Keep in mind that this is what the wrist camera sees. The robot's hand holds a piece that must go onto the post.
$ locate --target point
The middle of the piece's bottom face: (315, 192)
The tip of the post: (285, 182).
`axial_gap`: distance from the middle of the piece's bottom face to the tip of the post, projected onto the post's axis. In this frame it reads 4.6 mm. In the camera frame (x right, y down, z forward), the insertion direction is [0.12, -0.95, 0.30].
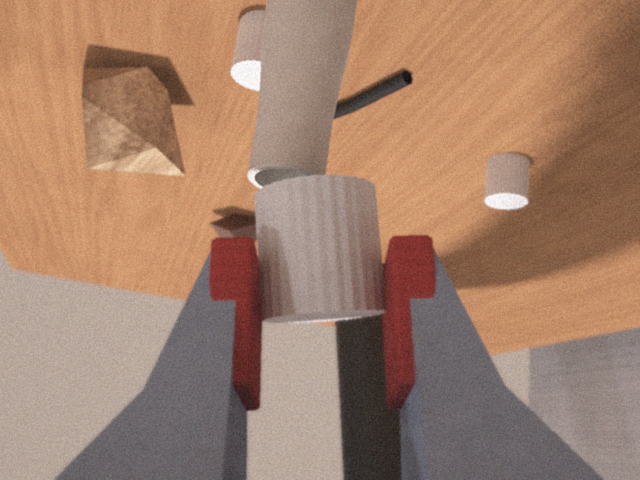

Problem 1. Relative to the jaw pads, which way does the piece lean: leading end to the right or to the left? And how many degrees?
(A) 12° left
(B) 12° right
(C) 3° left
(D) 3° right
C
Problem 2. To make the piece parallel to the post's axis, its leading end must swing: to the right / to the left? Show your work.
Leading end at (315, 192)
20 mm back along its center line: (323, 306)
If it were straight, that would be at (300, 303)
The difference has a component of 23.8 px to the right
At about 5.96 px/mm, that's 23.8 / 5.96 = 4.0 mm
Its tail end leans asin(4.0 / 20) = 12° that way, so its leading end points to the left
Answer: right
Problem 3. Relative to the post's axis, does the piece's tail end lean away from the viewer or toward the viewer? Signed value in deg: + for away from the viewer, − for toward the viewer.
6
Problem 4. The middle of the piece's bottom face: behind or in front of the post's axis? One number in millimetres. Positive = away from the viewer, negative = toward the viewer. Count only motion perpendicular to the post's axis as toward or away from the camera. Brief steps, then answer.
Leading end at (315, 192), post at (285, 182)
Gap along the axis ≈ 4.6 mm
Pushed straight on, it lands at (318, 168)
Its miss has a component of 18.6 px toward the viewer
Scale that way ≈ 2.15 px/mm
Offset = 18.6 / 2.15 = 8.7 mm
Answer: -8.7
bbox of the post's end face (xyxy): [247, 165, 323, 197]
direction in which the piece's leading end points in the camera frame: [-0.07, -0.98, 0.18]
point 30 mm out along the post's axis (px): (262, 339)
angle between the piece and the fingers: 14°
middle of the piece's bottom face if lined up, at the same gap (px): (282, 205)
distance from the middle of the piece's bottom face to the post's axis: 10.3 mm
